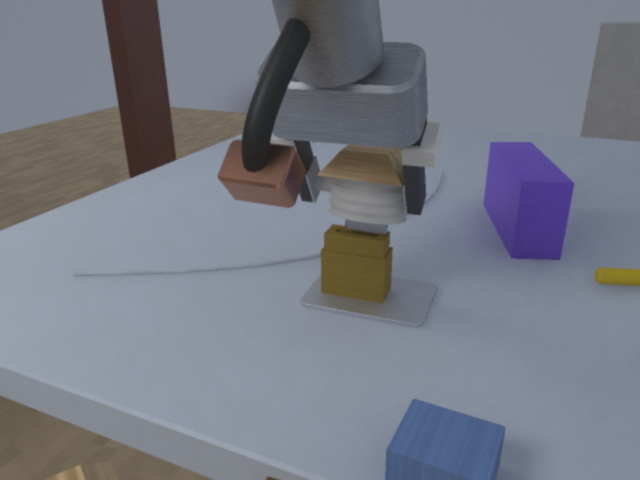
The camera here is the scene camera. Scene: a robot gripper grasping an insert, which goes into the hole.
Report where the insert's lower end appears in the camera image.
(365, 230)

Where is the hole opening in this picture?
(357, 232)

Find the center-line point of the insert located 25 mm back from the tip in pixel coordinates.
(367, 197)

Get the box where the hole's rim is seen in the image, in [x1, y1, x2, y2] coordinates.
[334, 227, 380, 237]

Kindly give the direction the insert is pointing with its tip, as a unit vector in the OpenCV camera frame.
[-0.02, 0.91, 0.41]

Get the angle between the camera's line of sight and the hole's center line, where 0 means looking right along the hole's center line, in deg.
67

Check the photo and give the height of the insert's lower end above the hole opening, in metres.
0.0025

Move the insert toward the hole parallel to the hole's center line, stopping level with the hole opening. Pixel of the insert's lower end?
(365, 233)

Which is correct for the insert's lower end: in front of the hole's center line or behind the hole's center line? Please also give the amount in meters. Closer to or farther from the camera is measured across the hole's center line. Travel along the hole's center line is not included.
0.0008 m in front

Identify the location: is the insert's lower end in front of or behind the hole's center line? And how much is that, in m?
0.0008 m in front

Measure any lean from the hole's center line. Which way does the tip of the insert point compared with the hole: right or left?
Left

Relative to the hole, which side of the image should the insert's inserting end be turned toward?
Right

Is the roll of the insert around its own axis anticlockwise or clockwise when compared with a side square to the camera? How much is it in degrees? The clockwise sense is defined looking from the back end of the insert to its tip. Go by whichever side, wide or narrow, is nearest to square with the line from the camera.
15° clockwise

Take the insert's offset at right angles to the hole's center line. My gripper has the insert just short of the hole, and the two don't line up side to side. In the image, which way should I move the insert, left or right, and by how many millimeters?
Left, 6.3 mm

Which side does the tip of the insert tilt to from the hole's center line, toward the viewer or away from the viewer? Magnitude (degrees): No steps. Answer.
0°

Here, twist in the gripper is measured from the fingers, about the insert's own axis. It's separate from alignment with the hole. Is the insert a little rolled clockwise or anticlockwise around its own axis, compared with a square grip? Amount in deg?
0°

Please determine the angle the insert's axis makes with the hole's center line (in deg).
2
